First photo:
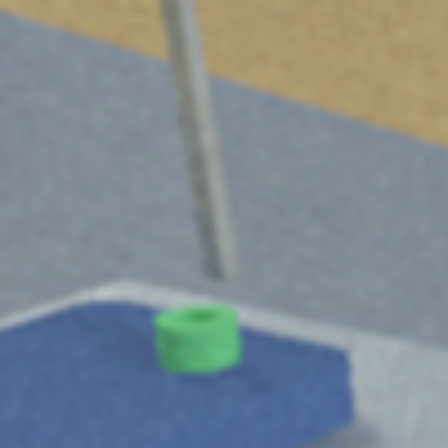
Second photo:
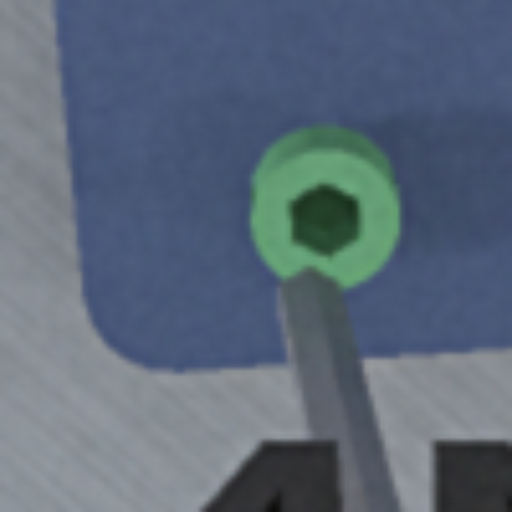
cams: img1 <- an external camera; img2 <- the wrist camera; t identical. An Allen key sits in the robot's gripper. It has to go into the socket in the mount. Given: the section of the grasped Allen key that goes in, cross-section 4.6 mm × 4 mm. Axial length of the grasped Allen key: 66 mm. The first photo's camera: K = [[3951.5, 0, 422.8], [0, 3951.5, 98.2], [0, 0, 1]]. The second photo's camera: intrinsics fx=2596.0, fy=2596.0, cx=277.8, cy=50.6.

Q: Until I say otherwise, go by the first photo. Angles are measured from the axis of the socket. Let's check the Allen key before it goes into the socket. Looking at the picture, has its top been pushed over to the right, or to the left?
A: Left
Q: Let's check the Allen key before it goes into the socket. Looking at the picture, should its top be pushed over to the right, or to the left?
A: Right
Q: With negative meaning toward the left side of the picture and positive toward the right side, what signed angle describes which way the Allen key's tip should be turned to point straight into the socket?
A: -4°
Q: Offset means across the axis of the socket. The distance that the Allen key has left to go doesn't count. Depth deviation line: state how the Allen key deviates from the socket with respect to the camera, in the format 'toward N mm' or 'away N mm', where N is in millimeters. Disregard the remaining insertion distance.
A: away 1.3 mm
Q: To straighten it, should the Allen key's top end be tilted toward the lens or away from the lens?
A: Toward the lens, 2 degrees.
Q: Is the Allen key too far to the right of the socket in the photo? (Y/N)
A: Y
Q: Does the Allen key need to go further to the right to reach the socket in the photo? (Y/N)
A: N
